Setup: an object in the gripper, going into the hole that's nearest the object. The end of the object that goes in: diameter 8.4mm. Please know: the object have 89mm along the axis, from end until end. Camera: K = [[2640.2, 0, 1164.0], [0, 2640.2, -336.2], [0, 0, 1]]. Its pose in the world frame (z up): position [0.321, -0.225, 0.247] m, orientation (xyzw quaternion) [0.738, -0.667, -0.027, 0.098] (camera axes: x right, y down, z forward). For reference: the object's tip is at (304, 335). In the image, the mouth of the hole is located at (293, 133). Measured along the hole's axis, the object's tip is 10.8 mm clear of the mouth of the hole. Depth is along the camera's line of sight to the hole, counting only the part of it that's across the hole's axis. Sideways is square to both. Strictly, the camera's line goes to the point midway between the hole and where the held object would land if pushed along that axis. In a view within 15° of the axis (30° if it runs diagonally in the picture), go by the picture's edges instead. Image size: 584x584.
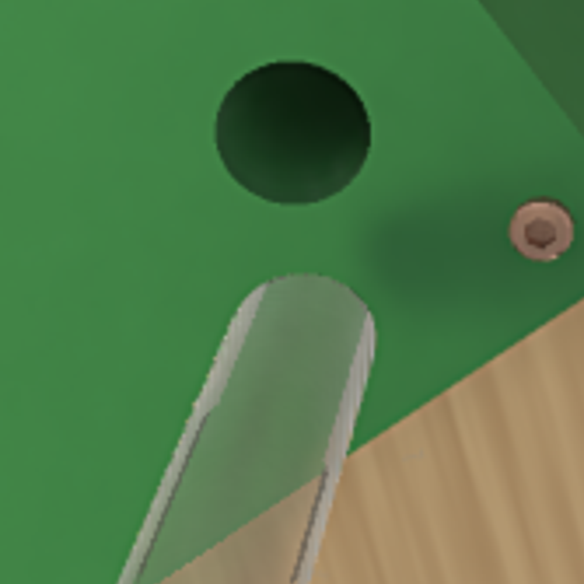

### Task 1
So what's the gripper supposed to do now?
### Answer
Tilt the object's rear end 3 degrees to the left and 5 degrees away from the viewer, pivoting on its tip. Move the object 6.7 mm to the left and 6.0 mm toward the viewer. Then push it straight in.

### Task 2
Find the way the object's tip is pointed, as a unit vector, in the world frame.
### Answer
[-0.06, 0.09, -0.99]

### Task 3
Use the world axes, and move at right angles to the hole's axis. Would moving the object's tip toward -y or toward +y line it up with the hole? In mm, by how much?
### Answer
+y, 3.5 mm
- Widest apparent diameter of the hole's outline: 156 px
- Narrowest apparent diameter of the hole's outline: 143 px
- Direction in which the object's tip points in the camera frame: [-0.18, -0.13, 0.97]
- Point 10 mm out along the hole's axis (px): (253, 193)
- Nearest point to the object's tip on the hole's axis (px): (250, 198)
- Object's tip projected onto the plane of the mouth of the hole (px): (343, 262)
